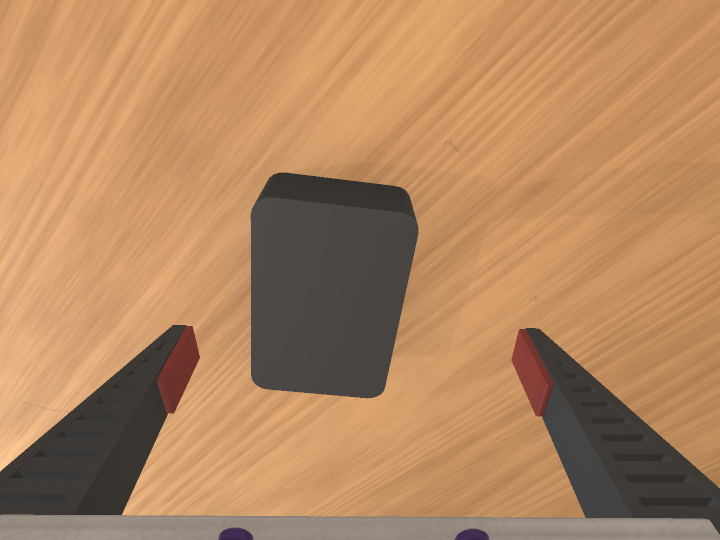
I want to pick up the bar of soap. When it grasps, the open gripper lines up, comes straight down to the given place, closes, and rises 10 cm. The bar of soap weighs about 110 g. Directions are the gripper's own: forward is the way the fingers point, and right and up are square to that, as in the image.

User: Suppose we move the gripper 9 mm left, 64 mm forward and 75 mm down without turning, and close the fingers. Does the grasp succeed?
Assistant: No.
